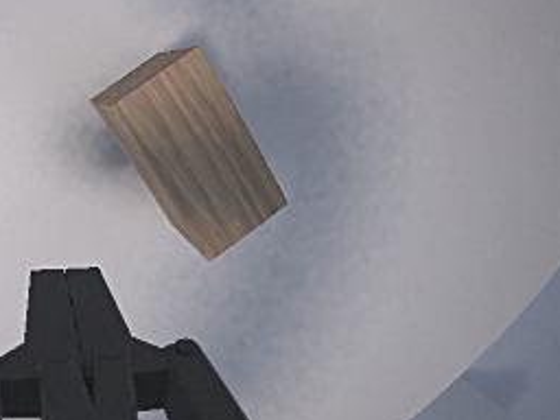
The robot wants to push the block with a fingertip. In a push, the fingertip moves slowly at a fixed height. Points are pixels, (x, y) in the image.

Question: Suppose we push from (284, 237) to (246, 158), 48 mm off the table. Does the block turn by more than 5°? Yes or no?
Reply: Yes
